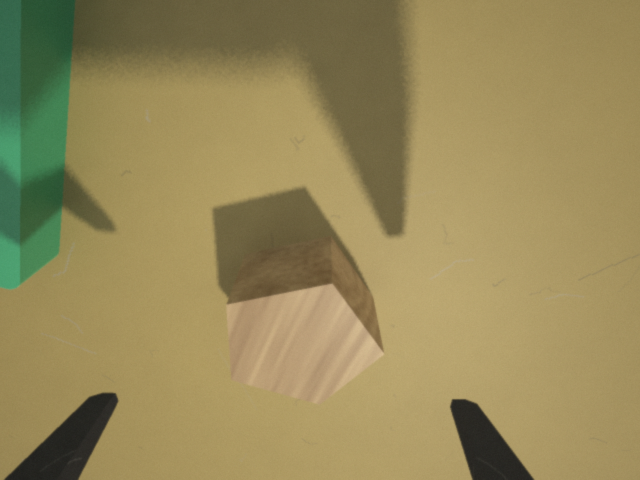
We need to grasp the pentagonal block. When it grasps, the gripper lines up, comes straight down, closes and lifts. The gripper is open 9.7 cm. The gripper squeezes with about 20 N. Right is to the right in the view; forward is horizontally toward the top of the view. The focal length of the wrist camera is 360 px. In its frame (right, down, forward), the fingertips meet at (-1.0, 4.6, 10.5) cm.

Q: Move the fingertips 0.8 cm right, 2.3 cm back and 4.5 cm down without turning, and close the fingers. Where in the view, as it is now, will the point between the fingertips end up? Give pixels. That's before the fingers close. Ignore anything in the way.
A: (314, 345)

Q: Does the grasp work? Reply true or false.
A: false
